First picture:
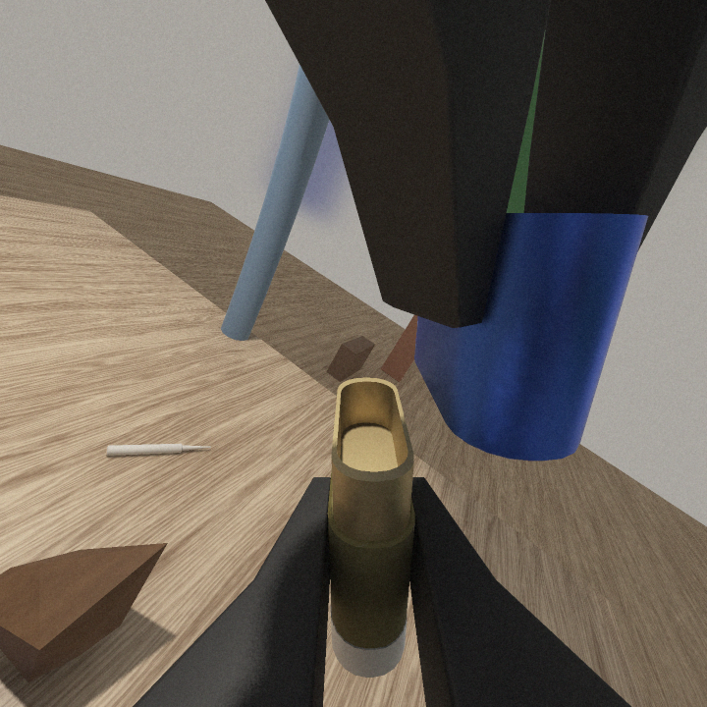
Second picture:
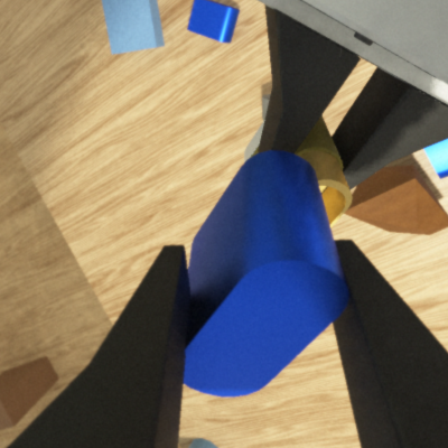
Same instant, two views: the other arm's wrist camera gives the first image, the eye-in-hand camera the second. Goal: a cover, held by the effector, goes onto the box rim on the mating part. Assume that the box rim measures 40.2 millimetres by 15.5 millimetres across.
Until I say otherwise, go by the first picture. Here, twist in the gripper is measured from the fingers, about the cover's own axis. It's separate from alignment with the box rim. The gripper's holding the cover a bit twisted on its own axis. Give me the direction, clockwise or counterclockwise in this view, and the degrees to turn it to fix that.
Counterclockwise, 29.4°
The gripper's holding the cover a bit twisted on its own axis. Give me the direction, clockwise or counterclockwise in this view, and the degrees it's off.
Clockwise, 29.4°
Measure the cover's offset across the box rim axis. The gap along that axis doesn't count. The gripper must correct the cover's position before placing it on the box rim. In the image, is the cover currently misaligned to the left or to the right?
To the right
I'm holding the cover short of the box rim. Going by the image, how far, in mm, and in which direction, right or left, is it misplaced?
21.7 mm, right
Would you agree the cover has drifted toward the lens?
Yes
